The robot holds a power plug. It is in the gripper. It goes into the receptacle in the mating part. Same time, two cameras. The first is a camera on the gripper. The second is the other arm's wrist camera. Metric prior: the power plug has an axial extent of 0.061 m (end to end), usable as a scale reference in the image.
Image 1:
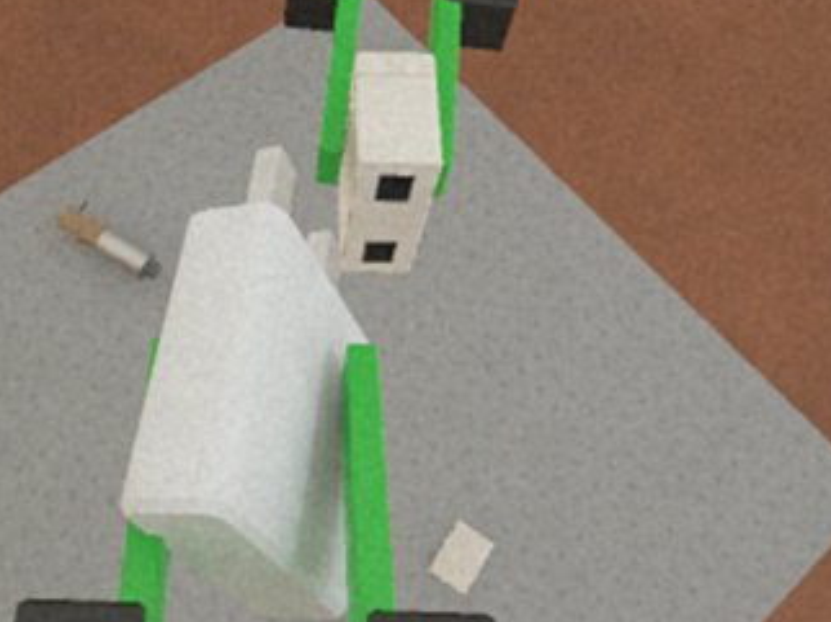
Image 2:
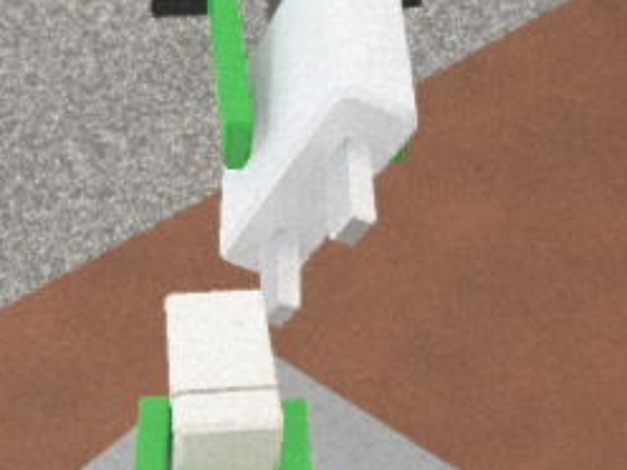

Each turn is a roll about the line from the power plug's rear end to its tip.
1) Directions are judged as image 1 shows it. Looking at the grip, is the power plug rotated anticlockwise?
yes
